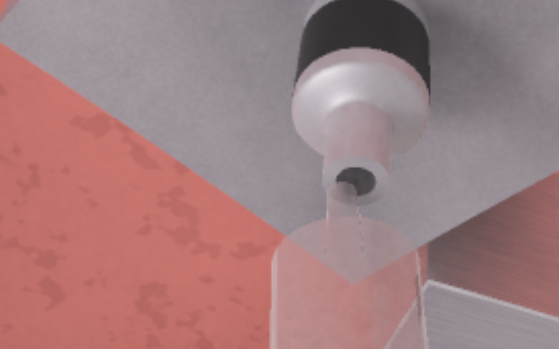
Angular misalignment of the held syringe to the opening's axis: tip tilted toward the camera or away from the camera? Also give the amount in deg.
Toward, 1°

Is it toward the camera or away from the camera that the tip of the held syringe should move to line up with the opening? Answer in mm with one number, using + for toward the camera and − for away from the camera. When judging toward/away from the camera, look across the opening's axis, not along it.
1.8

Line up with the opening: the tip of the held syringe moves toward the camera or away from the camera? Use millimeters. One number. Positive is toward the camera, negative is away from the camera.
1.8

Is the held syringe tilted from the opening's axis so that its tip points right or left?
Left

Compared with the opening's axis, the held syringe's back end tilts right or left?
Right
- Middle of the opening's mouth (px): [356, 181]
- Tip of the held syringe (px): [342, 191]
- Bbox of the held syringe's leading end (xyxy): [327, 181, 356, 201]
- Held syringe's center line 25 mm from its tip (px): [348, 335]
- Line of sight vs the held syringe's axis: 45°

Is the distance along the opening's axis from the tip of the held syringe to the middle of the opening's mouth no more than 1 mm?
Yes
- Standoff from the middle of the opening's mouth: 0.3 mm
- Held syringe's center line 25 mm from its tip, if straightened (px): [331, 331]
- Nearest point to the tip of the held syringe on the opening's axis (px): [355, 183]
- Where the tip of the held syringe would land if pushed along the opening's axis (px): [342, 190]
